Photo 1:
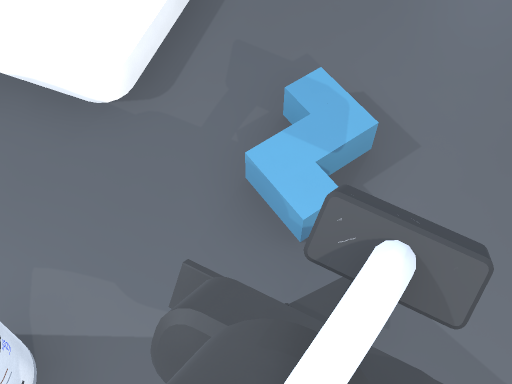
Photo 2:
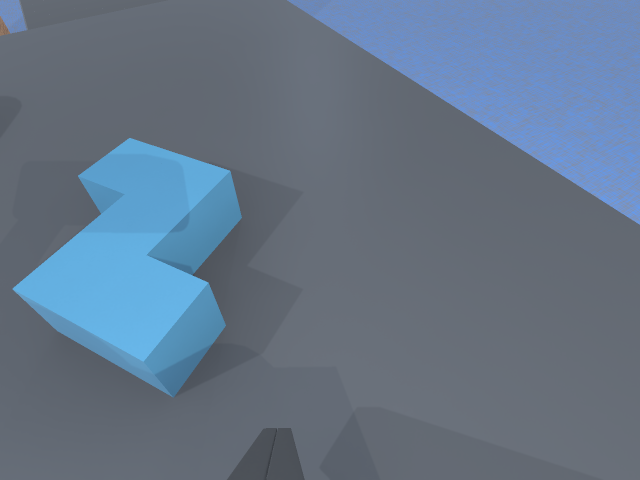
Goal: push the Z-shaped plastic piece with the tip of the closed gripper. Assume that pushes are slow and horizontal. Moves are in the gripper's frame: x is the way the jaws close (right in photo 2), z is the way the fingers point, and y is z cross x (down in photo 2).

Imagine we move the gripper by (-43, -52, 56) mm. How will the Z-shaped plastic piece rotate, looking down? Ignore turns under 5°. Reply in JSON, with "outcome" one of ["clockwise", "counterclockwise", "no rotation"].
{"outcome": "counterclockwise"}
